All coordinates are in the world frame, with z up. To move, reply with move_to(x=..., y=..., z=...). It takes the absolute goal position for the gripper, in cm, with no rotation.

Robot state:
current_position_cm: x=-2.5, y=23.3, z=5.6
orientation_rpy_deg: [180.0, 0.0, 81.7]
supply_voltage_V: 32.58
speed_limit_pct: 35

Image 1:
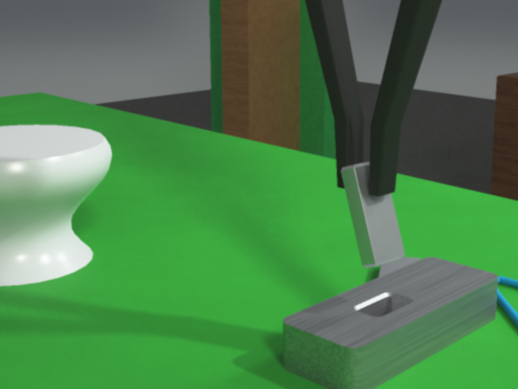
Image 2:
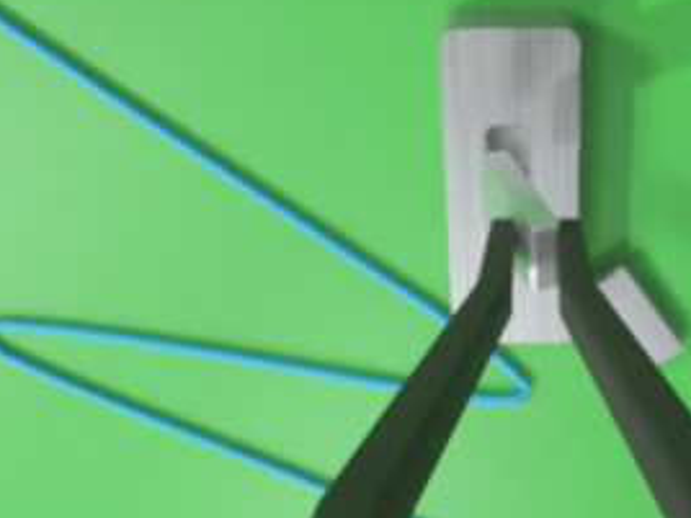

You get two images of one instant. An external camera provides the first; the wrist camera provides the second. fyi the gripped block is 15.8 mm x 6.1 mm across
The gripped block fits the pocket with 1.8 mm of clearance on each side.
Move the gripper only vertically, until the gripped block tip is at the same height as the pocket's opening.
move_to(x=-2.5, y=23.3, z=3.9)
